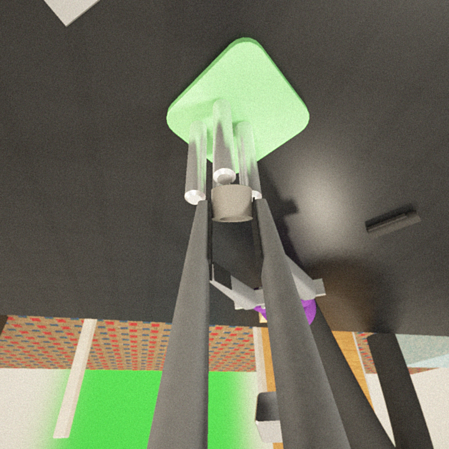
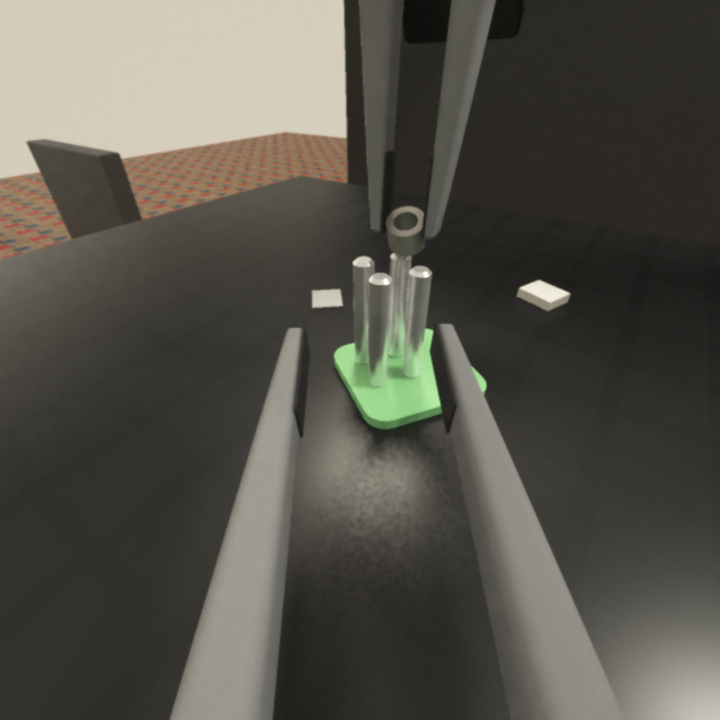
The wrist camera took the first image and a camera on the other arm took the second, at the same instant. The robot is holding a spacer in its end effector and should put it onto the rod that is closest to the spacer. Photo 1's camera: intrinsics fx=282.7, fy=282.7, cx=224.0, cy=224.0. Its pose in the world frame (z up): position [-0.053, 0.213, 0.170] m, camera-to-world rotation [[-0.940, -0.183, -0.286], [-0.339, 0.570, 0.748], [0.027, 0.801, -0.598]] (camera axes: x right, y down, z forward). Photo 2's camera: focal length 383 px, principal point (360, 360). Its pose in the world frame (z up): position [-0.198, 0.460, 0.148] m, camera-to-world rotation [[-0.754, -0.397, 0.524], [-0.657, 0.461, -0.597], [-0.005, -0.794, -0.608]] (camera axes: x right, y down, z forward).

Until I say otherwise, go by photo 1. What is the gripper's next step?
Tilt the spacer's rear end 28° closer to the camera, pivoting on its leading end. Shift the spacer 3.0 mm left. Then push it straight on.
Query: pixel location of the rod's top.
(224, 179)
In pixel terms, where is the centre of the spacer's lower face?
(231, 189)
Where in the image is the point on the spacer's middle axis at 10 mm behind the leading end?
(232, 210)
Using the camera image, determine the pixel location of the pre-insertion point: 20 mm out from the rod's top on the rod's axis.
(225, 211)
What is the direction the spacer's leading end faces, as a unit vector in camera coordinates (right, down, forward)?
[-0.02, -0.99, 0.14]
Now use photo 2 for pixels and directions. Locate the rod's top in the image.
(401, 253)
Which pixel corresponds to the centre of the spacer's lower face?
(407, 241)
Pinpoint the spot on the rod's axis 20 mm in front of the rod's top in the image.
(403, 213)
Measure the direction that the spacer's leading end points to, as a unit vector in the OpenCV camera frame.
[0.18, 0.43, 0.89]
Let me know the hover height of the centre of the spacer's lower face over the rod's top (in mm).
6.6 mm
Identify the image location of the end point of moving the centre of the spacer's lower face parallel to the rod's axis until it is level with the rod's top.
(406, 254)
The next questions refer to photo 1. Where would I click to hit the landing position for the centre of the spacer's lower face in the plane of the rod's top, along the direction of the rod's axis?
(231, 179)
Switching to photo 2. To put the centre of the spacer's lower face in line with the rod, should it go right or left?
left
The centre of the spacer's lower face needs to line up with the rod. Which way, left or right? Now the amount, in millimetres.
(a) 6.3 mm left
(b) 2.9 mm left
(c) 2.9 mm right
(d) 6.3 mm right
b
